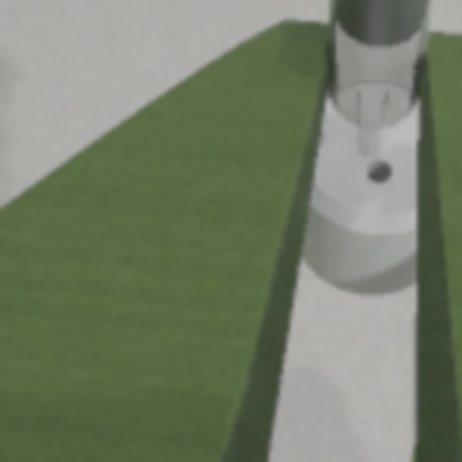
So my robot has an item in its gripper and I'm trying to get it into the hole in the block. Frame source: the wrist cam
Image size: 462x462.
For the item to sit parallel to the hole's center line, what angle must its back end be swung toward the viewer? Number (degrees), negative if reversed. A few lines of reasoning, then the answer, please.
Tip at (368, 148)
30 mm back along its center line: (375, 63)
If it were straight, that would be at (380, 41)
The difference has a component of 21.1 px toward the viewer
At about 5.7 px/mm, that's 21.1 / 5.7 = 3.7 mm
Its back end leans asin(3.7 / 30) = 7° that way, so its tip points away from the viewer
=> -7

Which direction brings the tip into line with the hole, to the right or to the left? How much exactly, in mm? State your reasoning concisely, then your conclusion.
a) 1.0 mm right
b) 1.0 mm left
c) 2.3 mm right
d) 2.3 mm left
Tip at (368, 148), hole at (379, 171)
Gap along the axis ≈ 8.8 mm
Pushed straight in, it lands at (365, 174)
Its miss has a component of 13.4 px to the left
Scale that way ≈ 5.79 px/mm
Offset = 13.4 / 5.79 = 2.3 mm
=> c
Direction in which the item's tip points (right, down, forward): [0.03, 0.50, 0.86]
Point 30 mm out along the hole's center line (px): (392, 73)
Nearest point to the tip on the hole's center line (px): (382, 145)
